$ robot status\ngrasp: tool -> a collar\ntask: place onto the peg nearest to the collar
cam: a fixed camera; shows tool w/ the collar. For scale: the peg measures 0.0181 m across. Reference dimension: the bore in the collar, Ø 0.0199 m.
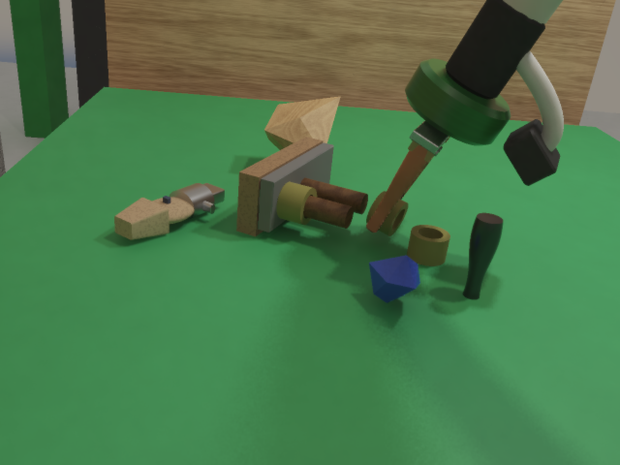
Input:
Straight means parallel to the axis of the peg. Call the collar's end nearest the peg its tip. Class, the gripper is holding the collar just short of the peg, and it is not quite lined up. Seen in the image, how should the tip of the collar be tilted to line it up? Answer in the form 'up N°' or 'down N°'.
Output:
down 13.0°
